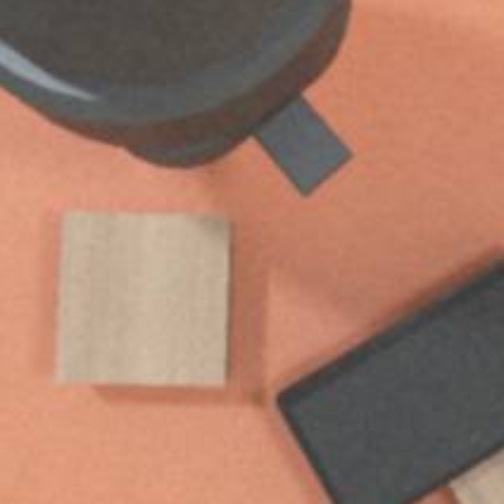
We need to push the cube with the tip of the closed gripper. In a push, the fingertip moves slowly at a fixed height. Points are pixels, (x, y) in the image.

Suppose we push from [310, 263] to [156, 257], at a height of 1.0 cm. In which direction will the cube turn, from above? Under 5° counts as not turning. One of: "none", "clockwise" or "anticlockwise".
anticlockwise
